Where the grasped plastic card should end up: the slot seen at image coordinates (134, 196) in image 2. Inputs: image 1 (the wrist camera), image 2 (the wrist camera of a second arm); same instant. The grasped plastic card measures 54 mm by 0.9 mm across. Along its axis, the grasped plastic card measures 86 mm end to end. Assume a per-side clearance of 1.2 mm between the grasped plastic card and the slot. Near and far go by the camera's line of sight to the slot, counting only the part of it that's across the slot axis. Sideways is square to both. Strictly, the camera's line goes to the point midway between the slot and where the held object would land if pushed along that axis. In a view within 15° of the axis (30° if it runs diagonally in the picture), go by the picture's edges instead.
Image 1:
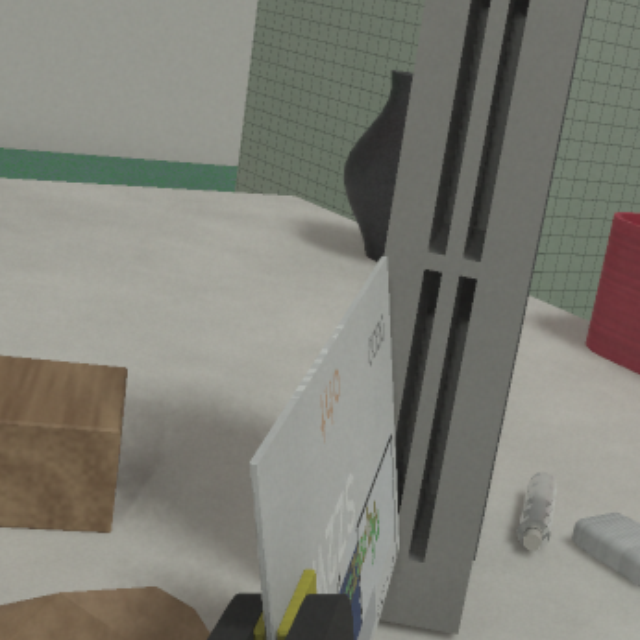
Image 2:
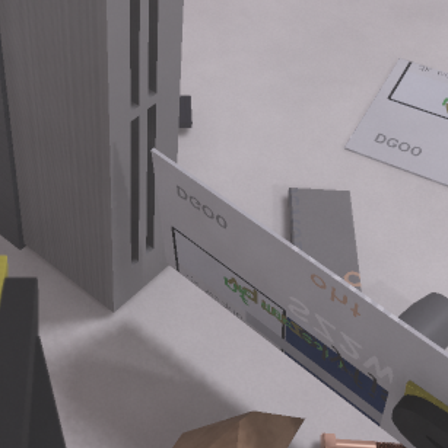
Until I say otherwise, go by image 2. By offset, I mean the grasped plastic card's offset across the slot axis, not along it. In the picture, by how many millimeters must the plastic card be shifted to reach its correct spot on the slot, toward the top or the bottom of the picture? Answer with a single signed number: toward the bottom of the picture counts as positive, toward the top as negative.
+0.8 mm

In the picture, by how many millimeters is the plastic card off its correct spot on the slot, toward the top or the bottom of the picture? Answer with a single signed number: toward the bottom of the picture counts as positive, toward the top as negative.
-0.8 mm

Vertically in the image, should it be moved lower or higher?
Lower

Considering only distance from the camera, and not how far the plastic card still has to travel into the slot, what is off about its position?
It is too close to the camera

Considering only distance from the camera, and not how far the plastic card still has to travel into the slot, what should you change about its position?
Move it farther from the camera

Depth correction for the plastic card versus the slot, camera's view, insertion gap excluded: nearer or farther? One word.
farther

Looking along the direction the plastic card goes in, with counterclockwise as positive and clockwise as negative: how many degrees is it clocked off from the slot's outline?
11°

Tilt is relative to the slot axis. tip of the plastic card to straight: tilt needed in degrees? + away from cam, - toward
+2°

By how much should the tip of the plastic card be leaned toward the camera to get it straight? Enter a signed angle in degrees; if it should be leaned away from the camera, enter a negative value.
-2°

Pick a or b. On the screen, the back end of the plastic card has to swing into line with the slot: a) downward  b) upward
b

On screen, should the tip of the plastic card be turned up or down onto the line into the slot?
down
